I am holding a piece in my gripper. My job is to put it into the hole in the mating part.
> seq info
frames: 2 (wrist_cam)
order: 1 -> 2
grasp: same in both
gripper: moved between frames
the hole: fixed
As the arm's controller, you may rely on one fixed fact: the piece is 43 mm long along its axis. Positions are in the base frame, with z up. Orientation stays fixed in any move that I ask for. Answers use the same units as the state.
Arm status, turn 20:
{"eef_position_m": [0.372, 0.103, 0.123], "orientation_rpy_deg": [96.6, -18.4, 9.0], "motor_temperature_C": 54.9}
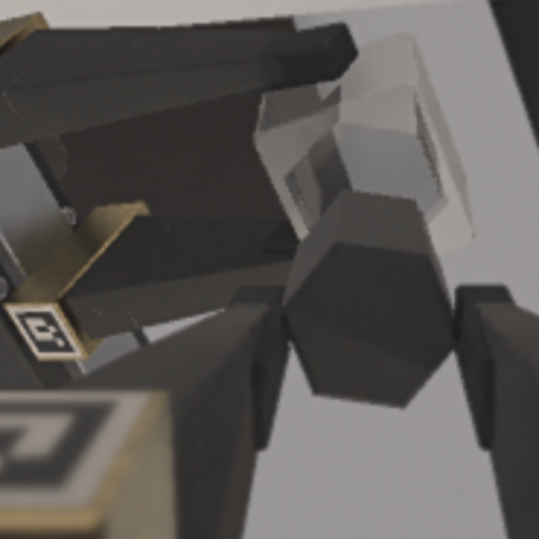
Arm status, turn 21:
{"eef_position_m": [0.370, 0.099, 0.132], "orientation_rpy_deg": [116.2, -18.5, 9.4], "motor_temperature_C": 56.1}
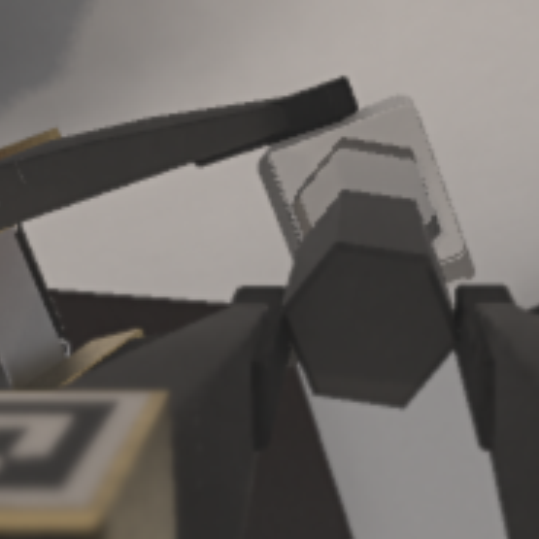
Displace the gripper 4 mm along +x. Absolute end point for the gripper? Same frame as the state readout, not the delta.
[0.374, 0.099, 0.132]
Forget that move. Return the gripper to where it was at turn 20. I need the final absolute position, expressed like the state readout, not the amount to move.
[0.372, 0.103, 0.123]
